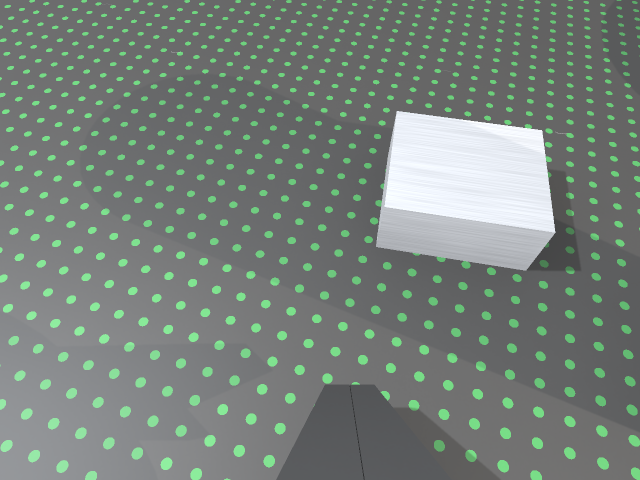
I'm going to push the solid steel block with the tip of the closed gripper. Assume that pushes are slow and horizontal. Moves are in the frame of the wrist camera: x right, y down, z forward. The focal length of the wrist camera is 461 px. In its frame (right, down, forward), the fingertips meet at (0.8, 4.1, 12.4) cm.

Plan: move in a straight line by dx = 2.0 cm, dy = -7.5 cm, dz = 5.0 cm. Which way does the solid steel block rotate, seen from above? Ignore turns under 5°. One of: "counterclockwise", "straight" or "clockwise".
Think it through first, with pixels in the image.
The push goes from (349, 392) to (392, 150).
In the image, it goes mostly up.
The center of mass is at (459, 188). Projected to the push's height, it's at (463, 178).
The push's line passes left of the center of mass.
Pushing up, left of the center of mass, turns it clockwise.
Answer: clockwise
